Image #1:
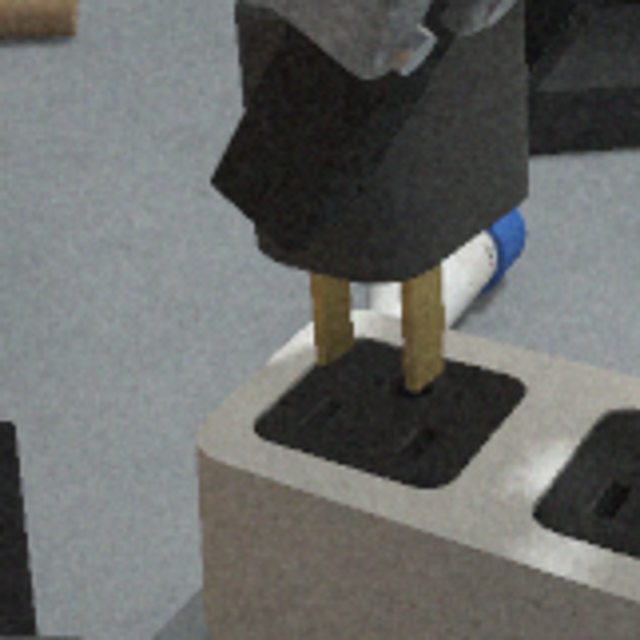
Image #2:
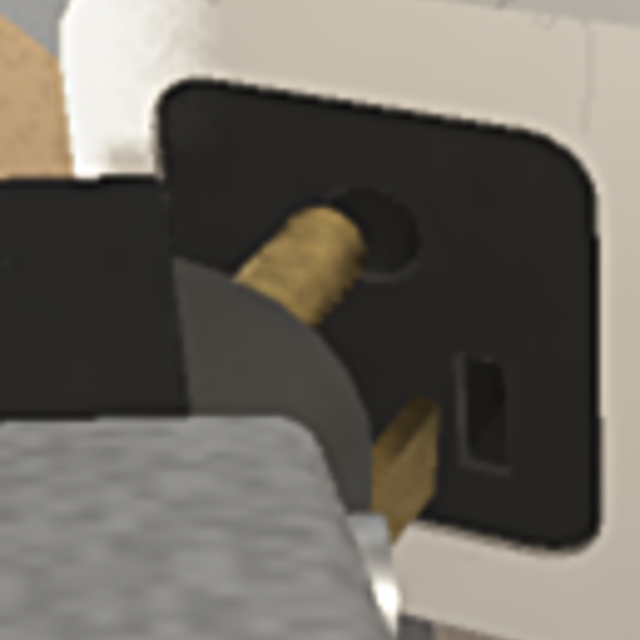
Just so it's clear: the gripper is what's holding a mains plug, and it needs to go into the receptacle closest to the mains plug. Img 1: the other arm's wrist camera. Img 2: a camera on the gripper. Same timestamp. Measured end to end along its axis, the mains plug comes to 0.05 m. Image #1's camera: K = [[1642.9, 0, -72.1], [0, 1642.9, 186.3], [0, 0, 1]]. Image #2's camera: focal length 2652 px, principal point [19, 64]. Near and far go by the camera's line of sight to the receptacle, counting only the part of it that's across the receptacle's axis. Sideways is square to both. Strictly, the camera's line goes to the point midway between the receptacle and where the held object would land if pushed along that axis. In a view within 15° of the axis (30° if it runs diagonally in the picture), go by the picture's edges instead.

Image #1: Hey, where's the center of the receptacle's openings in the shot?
[389, 406]
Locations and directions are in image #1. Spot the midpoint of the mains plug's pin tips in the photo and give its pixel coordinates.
[401, 352]
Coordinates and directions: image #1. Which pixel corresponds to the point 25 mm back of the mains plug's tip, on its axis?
[390, 170]
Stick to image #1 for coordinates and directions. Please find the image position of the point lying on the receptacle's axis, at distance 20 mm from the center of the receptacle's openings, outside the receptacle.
[390, 267]
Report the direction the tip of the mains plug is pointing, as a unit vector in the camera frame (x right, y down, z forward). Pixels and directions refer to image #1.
[0.16, 0.92, 0.37]
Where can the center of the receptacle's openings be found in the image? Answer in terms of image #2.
[374, 321]
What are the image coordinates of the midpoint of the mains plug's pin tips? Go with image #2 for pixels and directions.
[326, 328]
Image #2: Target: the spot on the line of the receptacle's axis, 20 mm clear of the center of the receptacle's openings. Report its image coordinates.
[226, 531]
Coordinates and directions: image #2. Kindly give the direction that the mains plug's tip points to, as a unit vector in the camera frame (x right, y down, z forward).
[0.54, -0.45, 0.71]
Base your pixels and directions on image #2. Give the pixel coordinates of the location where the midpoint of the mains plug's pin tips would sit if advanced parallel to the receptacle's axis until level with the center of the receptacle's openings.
[369, 269]
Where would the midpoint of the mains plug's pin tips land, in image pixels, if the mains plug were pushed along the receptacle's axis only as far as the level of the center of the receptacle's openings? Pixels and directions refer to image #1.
[401, 393]
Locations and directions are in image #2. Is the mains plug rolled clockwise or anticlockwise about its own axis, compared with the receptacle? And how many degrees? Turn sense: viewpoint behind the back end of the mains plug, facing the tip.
Clockwise, 6 degrees
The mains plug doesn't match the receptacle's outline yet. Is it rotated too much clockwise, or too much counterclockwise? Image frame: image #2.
It's rotated too much clockwise.
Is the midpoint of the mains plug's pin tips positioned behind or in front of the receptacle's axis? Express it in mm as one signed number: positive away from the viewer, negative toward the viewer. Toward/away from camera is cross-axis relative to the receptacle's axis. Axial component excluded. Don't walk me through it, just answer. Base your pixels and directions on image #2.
-2.9
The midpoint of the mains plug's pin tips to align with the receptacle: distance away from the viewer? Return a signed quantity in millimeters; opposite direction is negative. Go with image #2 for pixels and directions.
2.9
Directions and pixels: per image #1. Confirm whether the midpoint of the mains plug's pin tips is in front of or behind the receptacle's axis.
Behind
